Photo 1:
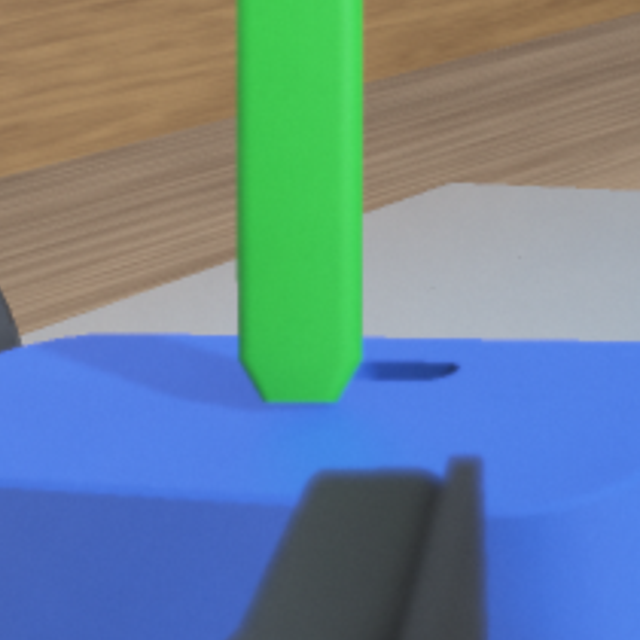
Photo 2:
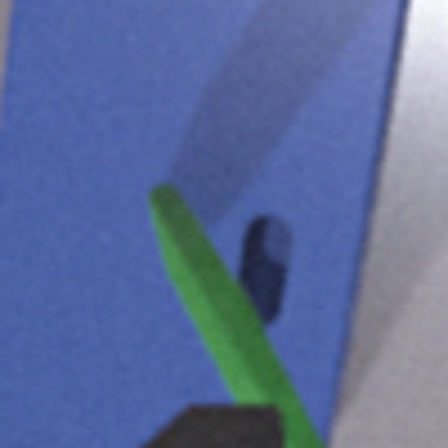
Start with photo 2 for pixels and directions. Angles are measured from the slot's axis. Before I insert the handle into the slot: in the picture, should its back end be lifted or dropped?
Lifted
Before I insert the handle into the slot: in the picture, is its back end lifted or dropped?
Dropped
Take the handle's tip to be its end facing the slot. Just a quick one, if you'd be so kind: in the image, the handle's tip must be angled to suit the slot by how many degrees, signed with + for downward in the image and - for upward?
+4.1°
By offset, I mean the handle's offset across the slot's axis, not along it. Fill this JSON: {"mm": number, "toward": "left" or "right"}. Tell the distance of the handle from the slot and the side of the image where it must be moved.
{"mm": 9.9, "toward": "right"}
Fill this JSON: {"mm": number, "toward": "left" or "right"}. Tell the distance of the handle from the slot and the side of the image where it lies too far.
{"mm": 9.9, "toward": "left"}
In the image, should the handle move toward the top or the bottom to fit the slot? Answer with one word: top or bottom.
bottom
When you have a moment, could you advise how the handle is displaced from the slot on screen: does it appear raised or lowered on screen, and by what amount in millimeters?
Raised, 5.9 mm
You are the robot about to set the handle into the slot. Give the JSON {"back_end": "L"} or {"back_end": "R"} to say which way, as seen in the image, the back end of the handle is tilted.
{"back_end": "R"}
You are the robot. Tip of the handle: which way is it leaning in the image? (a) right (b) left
b
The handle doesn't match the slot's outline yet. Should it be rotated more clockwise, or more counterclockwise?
It should be rotated more clockwise.
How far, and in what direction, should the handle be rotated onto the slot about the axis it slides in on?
22.1 degrees clockwise
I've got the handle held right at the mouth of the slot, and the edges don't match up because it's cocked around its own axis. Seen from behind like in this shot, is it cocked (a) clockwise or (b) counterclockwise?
b
